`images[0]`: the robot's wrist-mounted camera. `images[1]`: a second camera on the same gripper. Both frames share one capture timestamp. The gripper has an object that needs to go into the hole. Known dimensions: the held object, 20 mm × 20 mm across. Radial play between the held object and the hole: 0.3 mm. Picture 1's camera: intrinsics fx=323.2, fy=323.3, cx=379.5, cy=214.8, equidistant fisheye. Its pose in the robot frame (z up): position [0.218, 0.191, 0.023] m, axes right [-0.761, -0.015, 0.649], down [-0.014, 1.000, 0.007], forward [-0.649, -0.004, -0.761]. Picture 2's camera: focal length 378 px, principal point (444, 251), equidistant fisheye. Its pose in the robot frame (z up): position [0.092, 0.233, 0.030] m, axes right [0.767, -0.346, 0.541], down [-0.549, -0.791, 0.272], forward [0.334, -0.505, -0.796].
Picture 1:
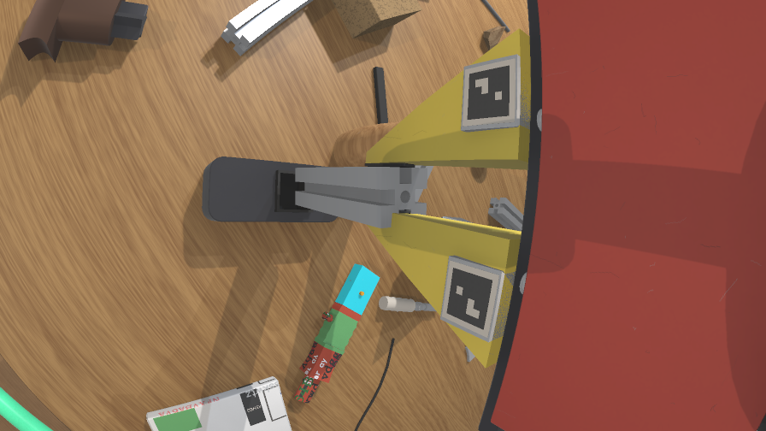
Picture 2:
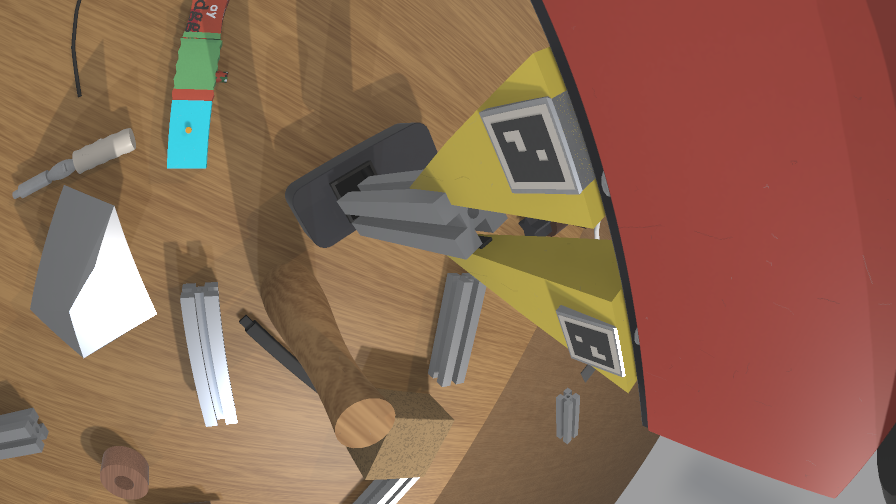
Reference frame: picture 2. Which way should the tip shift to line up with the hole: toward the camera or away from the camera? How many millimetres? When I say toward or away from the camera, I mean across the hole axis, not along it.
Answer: 0 mm
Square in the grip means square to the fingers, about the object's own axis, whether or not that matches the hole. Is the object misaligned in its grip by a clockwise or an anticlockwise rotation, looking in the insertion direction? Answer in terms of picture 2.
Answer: Anticlockwise
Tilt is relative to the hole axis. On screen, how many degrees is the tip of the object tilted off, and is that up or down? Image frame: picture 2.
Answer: 8°, down
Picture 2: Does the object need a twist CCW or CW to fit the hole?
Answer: It needs a 5° twist CW.
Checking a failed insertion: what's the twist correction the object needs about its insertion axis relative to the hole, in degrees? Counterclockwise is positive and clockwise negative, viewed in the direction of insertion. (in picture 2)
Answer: -5°
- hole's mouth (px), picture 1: (296, 191)
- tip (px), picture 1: (312, 185)
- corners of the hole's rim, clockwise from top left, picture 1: (280, 172), (312, 175), (311, 210), (279, 209)
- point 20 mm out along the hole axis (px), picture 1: (312, 189)
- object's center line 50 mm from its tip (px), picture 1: (358, 191)
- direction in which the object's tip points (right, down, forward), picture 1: [-0.57, -0.12, 0.81]
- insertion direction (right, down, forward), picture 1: [-0.65, -0.01, 0.76]
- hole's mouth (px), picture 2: (361, 192)
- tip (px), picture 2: (364, 205)
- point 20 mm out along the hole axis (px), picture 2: (376, 198)
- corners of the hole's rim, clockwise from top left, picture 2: (334, 185), (369, 164), (386, 199), (353, 220)
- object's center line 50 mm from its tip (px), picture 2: (418, 208)
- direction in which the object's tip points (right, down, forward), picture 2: [-0.57, -0.12, 0.81]
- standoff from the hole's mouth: 11 mm
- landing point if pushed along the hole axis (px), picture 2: (356, 202)
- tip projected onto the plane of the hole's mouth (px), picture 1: (303, 187)
